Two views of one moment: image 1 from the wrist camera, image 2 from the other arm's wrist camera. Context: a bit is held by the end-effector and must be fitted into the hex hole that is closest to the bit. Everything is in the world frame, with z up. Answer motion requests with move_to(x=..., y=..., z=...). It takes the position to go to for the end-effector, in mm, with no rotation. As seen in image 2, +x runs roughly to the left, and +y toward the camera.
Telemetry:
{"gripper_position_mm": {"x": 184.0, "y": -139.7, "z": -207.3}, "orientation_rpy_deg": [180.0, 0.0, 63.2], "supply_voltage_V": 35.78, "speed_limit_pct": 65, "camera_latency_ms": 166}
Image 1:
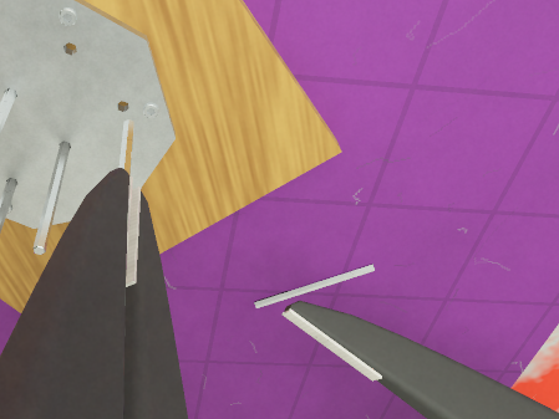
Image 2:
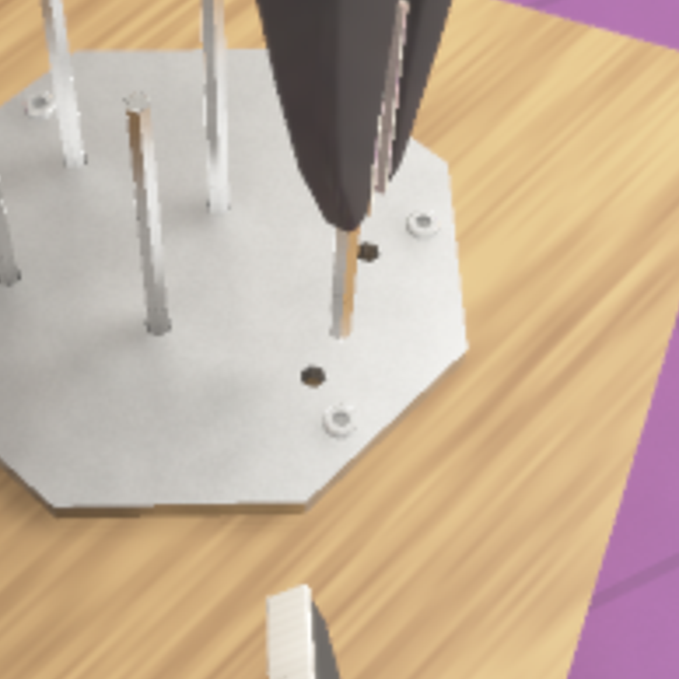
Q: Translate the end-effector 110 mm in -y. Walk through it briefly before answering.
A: Now at {"x": 184.0, "y": -139.7, "z": -207.3}
Move by {"x": 0.0, "y": -110.0, "z": 0.0}
x: 184.0 + 0.0 = 184.0
y: -139.7 - 110.0 = -249.7
z: -207.3 + 0.0 = -207.3
Answer: move_to(x=184.0, y=-249.7, z=-207.3)
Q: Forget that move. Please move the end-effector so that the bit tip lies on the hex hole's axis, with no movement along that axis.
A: move_to(x=187.1, y=-140.6, z=-207.3)
